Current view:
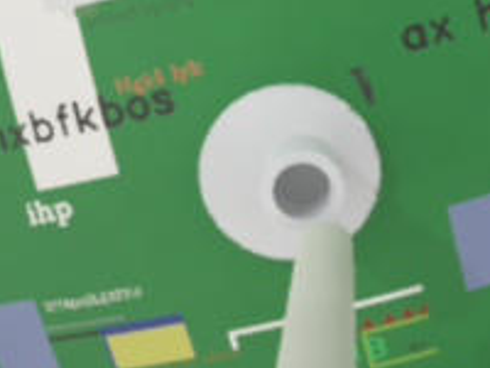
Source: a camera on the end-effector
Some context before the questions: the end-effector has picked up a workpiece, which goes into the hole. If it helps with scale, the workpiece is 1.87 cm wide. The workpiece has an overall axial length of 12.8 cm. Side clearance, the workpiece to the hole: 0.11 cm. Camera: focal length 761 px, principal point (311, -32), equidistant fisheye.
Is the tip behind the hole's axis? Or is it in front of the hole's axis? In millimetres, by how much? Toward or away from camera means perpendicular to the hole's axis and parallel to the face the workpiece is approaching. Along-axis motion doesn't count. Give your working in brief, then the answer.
Tip at (325, 245), hole at (302, 191)
Gap along the axis ≈ 9.4 mm
Pushed straight in, it lands at (324, 237)
Its miss has a component of 47.5 px away from the viewer
Scale that way ≈ 2.69 px/mm
Offset = 47.5 / 2.69 = 17.7 mm
Answer: Behind, 17.7 mm
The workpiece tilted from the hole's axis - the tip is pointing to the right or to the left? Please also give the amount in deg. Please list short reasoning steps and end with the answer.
Tip at (325, 245)
50 mm back along its center line: (321, 308)
If it were straight, that would be at (331, 301)
The difference has a component of 11.1 px to the left
At about 3.58 px/mm, that's 11.1 / 3.58 = 3.1 mm
Its rear end leans asin(3.1 / 50) = 4° that way, so its tip points to the right
Answer: Right, 4°
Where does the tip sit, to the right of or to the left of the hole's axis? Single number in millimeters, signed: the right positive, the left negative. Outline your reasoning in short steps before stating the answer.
Tip at (325, 245), hole at (302, 191)
Gap along the axis ≈ 9.4 mm
Pushed straight in, it lands at (324, 237)
Its miss has a component of 19.0 px to the right
Scale that way ≈ 2.85 px/mm
Offset = 19.0 / 2.85 = 6.7 mm
Answer: 6.7
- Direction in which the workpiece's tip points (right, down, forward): [0.04, 0.00, 1.00]
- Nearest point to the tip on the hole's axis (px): (302, 198)
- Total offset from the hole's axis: 18.9 mm
